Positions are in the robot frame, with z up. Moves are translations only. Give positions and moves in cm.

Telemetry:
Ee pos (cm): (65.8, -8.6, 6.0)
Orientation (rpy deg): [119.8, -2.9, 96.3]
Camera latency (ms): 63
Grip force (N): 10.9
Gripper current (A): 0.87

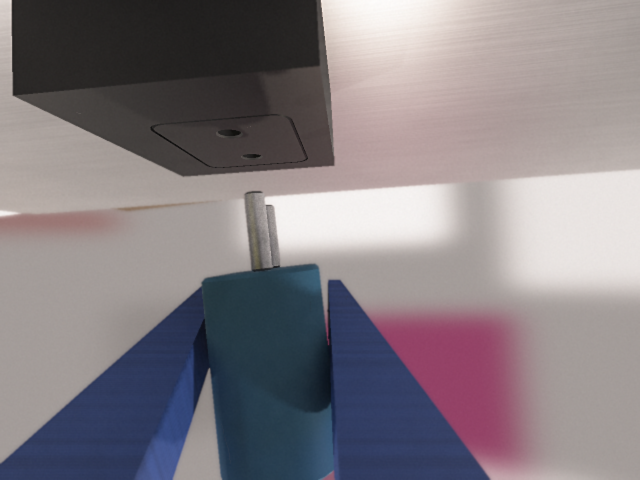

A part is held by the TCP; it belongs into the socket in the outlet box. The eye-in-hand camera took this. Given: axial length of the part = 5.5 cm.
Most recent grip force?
10.9 N

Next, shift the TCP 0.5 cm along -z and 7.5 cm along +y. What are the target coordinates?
(65.8, -1.1, 5.5)
